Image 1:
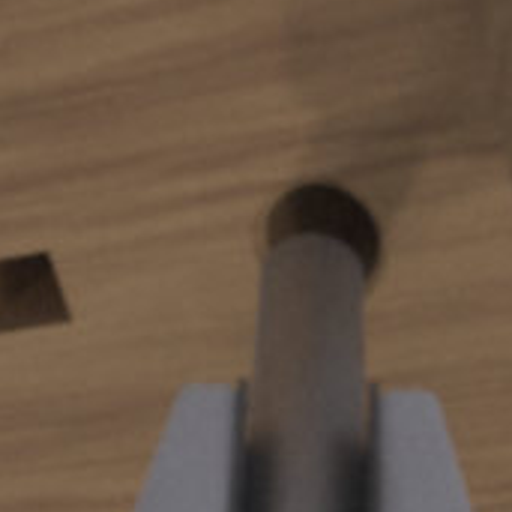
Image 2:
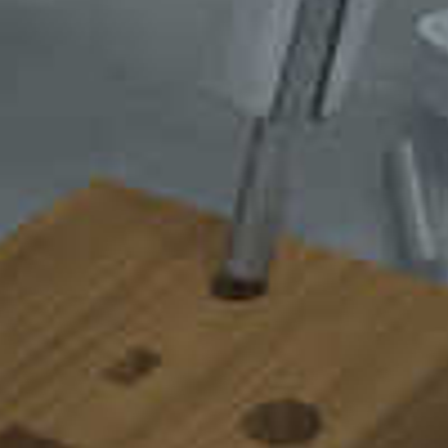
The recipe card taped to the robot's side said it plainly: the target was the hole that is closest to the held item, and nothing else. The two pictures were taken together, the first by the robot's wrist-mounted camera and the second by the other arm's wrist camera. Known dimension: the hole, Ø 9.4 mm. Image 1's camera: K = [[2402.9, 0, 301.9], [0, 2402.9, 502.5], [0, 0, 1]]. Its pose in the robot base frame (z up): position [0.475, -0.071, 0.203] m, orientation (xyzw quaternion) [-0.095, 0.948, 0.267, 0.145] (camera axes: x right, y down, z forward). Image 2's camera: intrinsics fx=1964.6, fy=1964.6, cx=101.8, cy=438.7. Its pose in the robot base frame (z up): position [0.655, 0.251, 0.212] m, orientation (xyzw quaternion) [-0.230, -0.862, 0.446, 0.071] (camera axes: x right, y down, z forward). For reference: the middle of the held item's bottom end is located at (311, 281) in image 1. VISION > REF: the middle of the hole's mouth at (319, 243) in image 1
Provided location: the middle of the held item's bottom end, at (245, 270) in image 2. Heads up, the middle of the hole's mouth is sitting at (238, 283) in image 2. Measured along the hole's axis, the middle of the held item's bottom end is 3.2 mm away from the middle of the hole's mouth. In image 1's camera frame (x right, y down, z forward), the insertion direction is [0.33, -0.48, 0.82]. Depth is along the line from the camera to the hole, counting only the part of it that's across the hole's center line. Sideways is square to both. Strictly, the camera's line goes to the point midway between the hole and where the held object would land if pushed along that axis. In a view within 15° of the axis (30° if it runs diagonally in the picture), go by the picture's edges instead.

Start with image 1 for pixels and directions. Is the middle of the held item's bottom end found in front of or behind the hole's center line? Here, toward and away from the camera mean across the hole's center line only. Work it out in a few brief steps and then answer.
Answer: Image 1: leading end at (311, 281), hole at (319, 243)
Image 2: leading end at (245, 270), hole at (238, 283)
Let g be the gap along the axis, d the offset away from image 1's camera, and s the offset to the right in image 1
s ≈ 1.4 mm
In image 1 it looks 2.6 mm out along the axis: 0.5 g + 0.86 d - 0.01 s = 2.6
In image 2 it looks 2.1 mm out along the axis: 0.85 g - 0.53 d + 0.01 s = 2.1
Solving: g = 3.2 mm, d = 1.2 mm
Final answer: Behind
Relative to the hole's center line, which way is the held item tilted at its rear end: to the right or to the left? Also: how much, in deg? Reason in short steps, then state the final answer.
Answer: Leading end at (311, 281)
30 mm back along its center line: (305, 483)
If it were straight, that would be at (167, 463)
The difference has a component of 119.8 px to the right
At about 15.02 px/mm, that's 119.8 / 15.02 = 8.0 mm
Its rear end leans asin(8.0 / 30) = 15° that way, so its leading end points to the left
Final answer: 15° right
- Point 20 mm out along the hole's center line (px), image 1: (229, 354)
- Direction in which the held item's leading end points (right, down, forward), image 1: [0.02, -0.52, 0.85]
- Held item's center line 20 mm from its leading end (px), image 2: (274, 155)
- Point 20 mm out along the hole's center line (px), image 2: (232, 176)
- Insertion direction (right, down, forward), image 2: [0.08, 0.80, 0.59]
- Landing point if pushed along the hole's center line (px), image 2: (246, 286)
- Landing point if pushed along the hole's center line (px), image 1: (324, 265)
